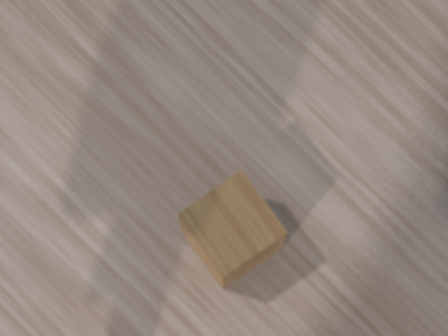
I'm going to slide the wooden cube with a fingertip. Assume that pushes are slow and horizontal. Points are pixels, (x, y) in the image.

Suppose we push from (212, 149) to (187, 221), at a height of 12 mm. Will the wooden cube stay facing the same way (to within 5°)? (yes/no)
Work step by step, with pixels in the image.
In the image, it goes mostly down.
The center of mass is at (231, 232).
The push's line passes left of the center of mass.
Pushing down, left of the center of mass, turns it counterclockwise.
Answer: no
